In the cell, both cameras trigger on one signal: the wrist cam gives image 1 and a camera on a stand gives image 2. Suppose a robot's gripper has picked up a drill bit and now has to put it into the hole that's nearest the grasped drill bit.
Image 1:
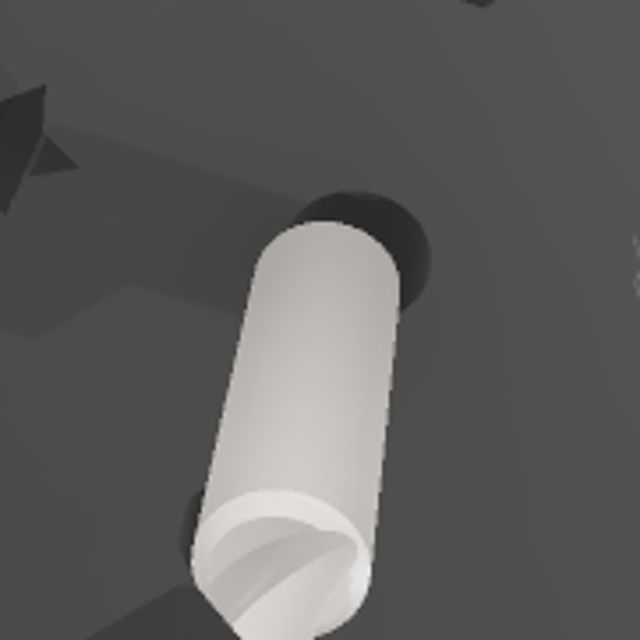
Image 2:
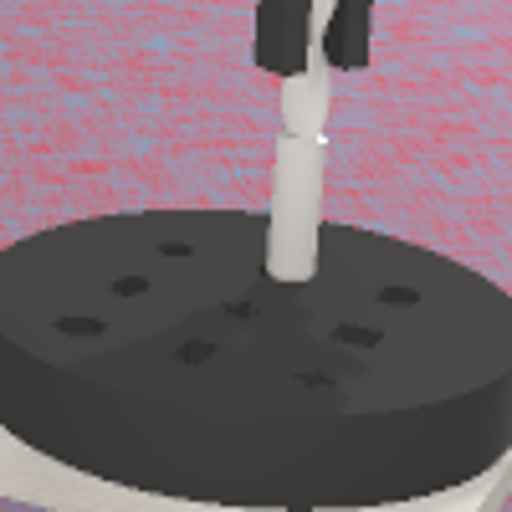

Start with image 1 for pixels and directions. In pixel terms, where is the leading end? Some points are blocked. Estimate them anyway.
(328, 279)

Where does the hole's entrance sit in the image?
(356, 257)

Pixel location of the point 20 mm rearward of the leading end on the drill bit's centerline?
(305, 413)

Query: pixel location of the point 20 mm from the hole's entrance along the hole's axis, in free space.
(337, 390)

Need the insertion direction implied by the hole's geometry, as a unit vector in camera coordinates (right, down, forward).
[0.08, -0.31, 0.95]

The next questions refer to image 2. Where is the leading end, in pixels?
(290, 275)

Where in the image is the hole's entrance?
(282, 271)

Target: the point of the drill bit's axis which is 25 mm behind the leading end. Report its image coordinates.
(297, 186)

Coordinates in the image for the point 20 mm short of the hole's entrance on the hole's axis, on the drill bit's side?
(288, 201)

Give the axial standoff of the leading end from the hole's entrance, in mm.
0 mm

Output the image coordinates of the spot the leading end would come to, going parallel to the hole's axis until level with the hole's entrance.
(290, 275)

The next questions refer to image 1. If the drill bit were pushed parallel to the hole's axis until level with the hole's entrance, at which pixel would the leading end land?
(328, 278)

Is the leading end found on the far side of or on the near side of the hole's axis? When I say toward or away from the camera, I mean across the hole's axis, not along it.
Far side

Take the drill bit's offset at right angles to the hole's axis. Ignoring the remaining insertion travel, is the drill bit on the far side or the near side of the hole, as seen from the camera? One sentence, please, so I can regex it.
It is on the far side.

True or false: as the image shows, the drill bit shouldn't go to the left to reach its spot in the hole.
True

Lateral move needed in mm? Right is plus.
2 mm
